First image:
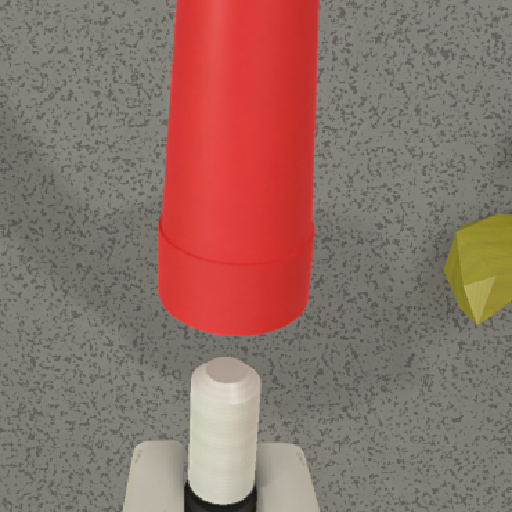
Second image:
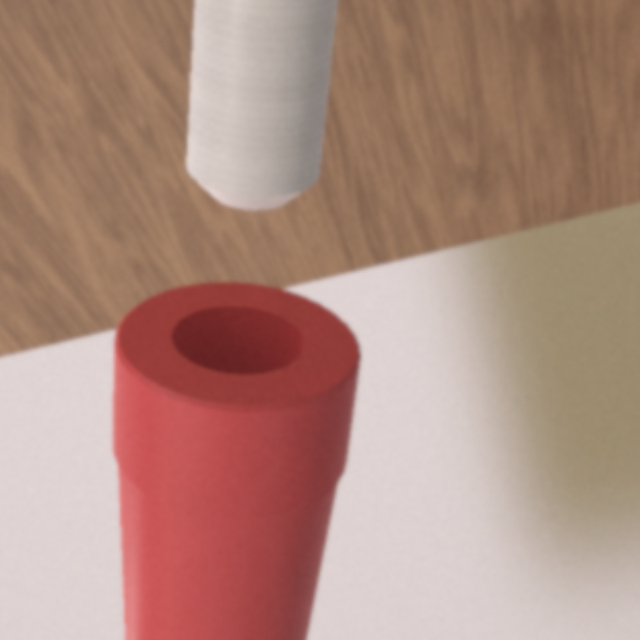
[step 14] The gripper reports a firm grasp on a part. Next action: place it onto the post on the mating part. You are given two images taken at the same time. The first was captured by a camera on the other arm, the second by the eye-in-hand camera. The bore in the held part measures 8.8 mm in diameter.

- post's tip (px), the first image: (226, 369)
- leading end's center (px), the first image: (232, 292)
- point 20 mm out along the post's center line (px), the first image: (234, 218)
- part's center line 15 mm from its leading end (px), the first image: (238, 169)
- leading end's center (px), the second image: (237, 338)
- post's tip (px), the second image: (251, 193)
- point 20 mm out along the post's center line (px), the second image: (231, 453)
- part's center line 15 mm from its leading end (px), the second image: (224, 515)
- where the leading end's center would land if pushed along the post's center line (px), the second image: (248, 191)
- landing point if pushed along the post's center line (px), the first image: (228, 370)
